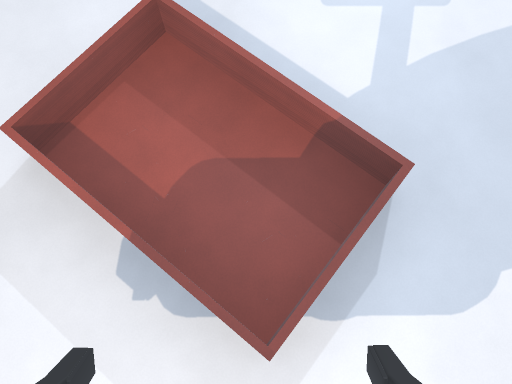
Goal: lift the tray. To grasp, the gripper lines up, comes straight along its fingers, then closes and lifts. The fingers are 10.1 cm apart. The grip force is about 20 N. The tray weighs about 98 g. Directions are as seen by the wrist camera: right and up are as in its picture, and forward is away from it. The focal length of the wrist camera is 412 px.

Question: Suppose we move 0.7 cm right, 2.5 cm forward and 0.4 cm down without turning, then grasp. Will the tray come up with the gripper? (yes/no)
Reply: no

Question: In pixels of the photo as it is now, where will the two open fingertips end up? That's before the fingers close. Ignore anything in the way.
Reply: (133, 346) and (367, 343)

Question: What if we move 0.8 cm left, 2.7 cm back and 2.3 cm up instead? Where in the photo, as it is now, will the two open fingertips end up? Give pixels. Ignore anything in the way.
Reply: (33, 321) and (364, 318)

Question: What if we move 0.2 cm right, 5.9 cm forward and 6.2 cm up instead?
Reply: (144, 192) and (340, 190)

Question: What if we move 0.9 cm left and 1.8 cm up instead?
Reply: (71, 311) and (342, 309)

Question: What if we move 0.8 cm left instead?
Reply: (74, 360) and (345, 357)

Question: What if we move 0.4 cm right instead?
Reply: (104, 360) and (376, 357)

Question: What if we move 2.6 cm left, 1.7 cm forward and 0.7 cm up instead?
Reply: (48, 326) and (292, 324)
